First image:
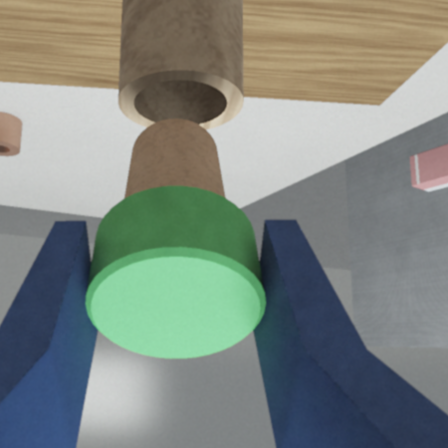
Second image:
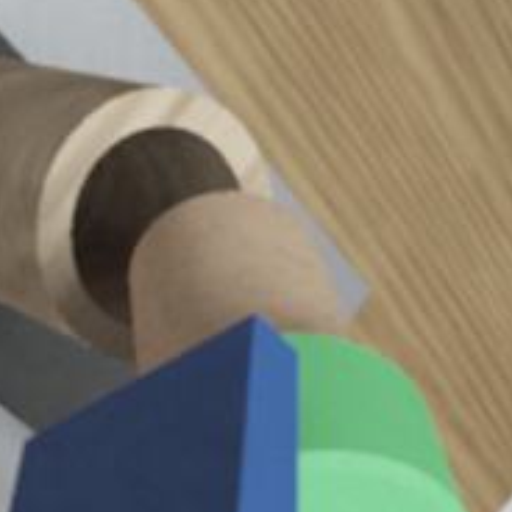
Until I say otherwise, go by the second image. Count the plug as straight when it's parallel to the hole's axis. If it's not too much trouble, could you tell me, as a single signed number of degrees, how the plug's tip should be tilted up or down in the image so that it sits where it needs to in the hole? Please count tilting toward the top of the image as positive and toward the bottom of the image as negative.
-30°
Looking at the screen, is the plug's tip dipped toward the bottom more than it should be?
No
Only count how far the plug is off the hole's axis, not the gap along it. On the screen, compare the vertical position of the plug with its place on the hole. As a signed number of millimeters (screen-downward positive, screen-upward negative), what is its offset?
+2 mm
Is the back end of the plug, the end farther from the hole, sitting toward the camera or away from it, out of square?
Toward the camera
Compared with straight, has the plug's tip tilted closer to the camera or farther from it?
Farther from the camera.
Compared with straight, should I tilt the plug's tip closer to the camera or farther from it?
Closer to the camera.
